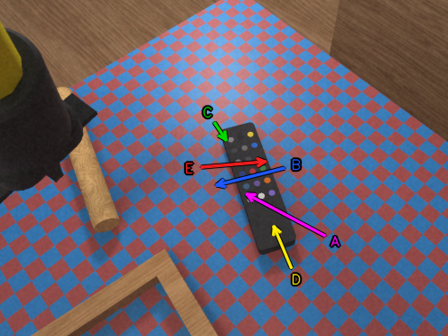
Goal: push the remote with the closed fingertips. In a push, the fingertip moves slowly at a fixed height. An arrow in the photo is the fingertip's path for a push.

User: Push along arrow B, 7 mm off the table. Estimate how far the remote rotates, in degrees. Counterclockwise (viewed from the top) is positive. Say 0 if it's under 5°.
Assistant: 44
